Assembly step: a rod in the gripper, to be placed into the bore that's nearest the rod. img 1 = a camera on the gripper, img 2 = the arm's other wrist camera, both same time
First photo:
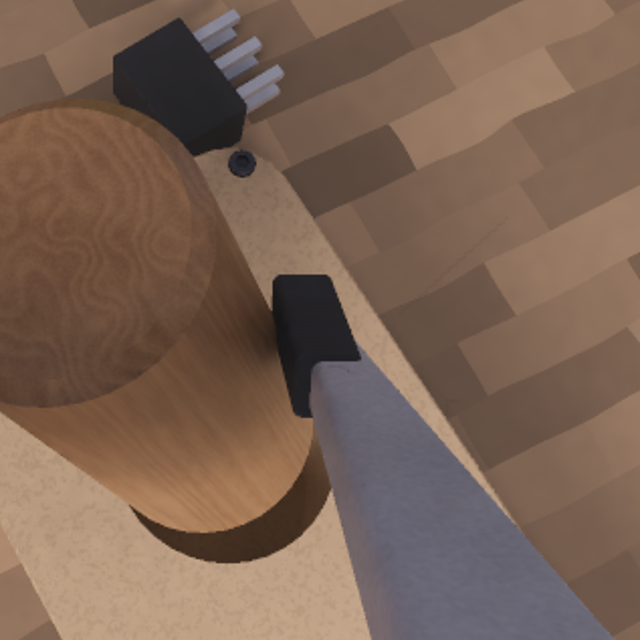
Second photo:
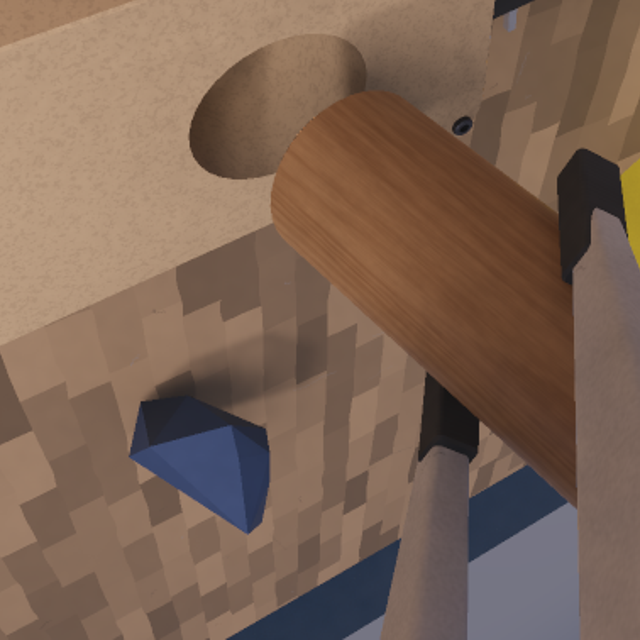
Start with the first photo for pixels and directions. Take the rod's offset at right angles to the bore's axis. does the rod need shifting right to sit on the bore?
yes
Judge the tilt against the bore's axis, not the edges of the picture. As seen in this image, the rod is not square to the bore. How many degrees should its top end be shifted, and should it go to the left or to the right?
14 degrees, to the right
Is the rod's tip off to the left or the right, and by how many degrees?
The right, 14°
